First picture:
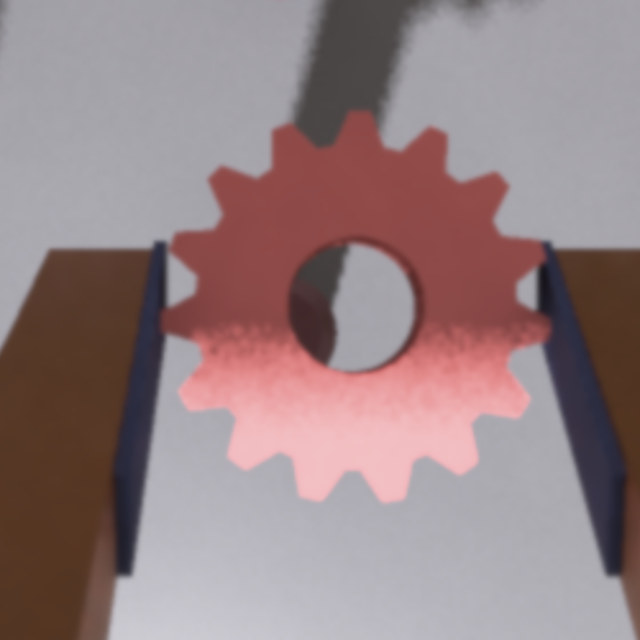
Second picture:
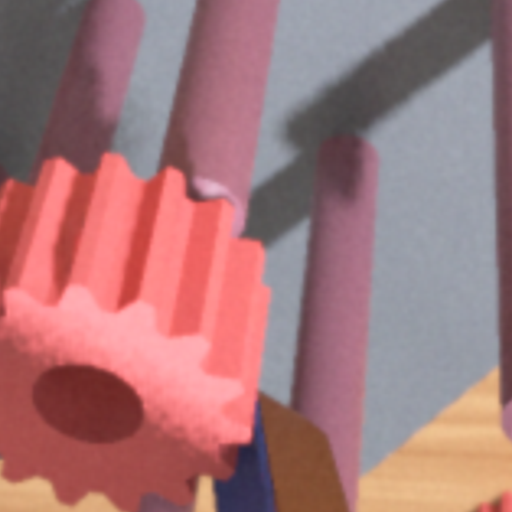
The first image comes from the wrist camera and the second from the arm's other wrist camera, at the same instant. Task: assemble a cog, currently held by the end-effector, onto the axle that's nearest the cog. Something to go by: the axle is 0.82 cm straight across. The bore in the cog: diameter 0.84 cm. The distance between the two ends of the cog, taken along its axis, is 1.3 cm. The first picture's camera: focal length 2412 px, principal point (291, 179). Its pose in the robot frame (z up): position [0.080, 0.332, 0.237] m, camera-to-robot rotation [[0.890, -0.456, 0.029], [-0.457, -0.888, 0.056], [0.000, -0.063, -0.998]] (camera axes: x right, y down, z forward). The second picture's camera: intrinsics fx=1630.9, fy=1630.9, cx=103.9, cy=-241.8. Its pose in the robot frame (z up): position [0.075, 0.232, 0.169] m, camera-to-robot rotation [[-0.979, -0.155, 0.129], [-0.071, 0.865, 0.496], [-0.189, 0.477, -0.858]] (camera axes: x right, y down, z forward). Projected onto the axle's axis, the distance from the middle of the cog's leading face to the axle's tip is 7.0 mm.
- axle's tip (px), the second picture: (194, 223)
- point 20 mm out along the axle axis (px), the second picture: (155, 422)
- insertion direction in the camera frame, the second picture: [0.19, -0.48, 0.86]
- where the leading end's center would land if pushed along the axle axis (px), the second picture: (135, 205)
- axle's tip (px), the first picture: (278, 333)
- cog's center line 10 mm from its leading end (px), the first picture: (354, 306)
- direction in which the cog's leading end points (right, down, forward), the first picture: [0.00, 0.06, 1.00]
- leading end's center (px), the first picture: (350, 307)
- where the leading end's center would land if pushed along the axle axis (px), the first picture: (348, 308)
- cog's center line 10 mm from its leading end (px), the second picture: (96, 368)
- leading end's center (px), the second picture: (120, 268)
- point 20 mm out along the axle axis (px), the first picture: (277, 333)
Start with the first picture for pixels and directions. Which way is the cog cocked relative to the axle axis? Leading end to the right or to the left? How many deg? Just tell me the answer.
0 degrees
